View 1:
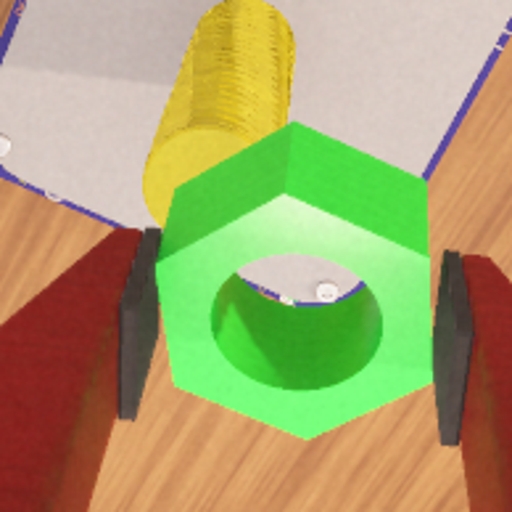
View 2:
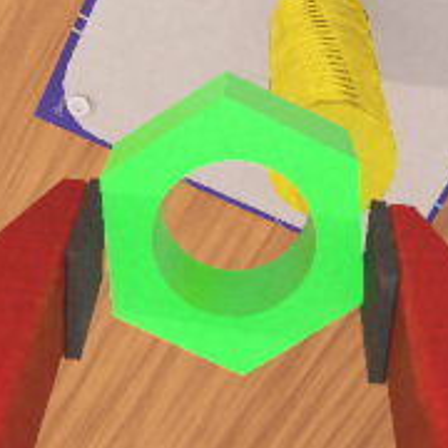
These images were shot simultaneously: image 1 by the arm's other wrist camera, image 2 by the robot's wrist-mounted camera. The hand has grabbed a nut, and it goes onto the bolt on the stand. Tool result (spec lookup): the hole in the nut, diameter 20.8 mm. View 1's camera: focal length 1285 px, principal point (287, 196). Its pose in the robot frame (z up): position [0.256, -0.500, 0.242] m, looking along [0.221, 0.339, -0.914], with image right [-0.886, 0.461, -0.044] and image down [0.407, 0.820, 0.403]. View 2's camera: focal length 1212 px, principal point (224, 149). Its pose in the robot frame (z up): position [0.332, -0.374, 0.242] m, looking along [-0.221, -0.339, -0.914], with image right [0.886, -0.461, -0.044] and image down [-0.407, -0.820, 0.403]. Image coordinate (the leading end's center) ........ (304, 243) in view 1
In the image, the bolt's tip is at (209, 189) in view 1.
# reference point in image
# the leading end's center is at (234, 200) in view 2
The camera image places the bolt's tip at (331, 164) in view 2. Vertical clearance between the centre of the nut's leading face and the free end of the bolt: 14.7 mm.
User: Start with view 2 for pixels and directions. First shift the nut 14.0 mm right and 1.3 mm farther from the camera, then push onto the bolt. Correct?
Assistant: Not yet. Tilt the nut's back end 9° farther from the camera, pivoting on its leading end. Then make that move, and slide it straight on.
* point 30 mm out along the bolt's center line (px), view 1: (184, 289)
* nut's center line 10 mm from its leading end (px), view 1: (300, 289)
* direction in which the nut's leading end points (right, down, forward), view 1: [0.07, -0.54, 0.84]
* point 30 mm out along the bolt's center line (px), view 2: (340, 262)
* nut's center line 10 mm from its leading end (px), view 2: (234, 222)
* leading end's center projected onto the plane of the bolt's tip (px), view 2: (238, 157)
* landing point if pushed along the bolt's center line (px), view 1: (308, 197)
